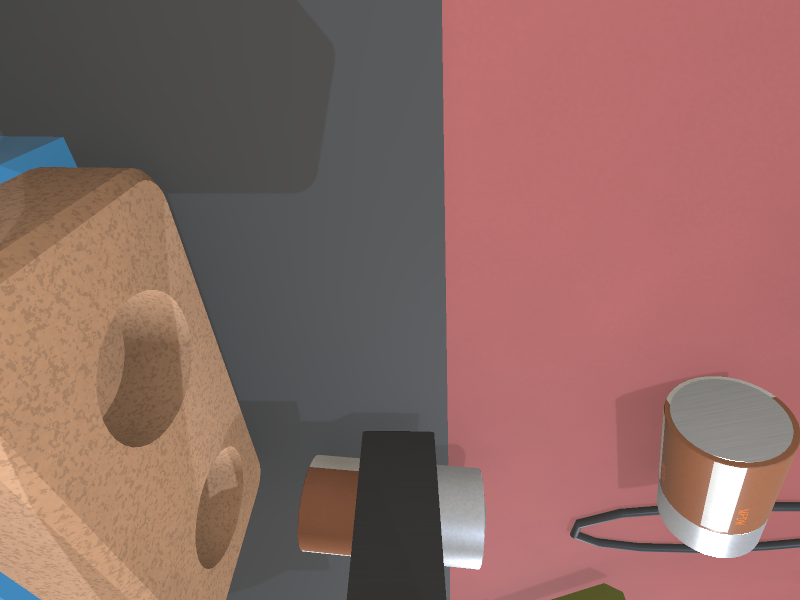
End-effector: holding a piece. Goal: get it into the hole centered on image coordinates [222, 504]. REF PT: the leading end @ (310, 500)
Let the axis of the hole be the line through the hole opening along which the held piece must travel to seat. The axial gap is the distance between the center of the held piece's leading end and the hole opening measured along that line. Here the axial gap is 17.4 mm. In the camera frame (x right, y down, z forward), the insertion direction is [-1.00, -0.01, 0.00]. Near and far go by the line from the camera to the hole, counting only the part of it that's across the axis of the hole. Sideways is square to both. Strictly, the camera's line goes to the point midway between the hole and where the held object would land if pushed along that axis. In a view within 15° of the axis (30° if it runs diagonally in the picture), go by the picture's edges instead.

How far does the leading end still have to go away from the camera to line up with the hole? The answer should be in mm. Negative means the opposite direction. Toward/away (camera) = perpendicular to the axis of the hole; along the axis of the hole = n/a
-23.3
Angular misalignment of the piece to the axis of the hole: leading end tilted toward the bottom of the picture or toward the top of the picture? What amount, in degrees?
4° up
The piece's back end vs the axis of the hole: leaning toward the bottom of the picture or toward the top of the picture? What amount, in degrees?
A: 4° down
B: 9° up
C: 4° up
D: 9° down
A
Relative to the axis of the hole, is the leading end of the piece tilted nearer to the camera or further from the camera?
further
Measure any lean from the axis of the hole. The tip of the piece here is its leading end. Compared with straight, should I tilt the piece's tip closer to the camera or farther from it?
Closer to the camera.
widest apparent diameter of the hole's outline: 124 px
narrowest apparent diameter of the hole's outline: 41 px
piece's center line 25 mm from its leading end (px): (393, 508)
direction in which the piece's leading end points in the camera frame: [-1.00, -0.06, 0.08]
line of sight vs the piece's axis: 77°
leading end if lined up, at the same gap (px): (292, 504)
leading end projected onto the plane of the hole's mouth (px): (252, 499)
